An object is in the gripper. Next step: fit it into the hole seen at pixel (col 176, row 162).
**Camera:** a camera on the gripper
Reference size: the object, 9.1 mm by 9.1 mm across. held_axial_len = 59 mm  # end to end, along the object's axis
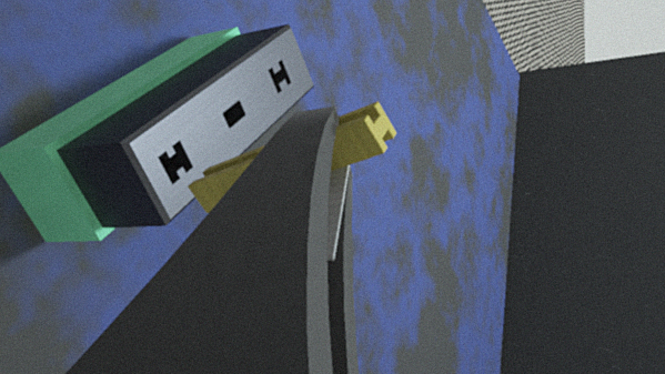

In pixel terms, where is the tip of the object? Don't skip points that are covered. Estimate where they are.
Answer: (206, 190)

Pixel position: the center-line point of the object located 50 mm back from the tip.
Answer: (349, 138)

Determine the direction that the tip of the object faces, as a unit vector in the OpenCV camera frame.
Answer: [-0.83, 0.32, 0.46]

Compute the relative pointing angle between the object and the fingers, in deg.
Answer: 74°

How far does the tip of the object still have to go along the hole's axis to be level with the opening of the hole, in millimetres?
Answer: 27.3 mm

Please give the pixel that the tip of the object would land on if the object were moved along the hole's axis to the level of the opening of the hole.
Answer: (136, 195)

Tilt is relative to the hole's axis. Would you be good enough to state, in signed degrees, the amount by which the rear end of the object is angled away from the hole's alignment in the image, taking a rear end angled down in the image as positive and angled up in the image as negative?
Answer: -11°

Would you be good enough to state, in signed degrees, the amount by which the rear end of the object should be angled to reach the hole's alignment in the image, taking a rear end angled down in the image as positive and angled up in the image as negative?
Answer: +11°

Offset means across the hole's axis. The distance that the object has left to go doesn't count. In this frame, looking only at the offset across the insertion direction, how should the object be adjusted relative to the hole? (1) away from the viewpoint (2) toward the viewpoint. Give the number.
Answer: 1

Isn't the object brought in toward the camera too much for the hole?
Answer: Yes

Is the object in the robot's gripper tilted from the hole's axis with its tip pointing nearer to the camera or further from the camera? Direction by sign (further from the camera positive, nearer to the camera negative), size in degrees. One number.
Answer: 4

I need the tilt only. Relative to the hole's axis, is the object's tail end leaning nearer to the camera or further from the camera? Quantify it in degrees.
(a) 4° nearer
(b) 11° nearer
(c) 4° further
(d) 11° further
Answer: a

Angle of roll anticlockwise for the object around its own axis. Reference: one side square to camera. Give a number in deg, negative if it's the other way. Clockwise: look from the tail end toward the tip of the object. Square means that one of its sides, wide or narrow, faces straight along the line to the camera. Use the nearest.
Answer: 20
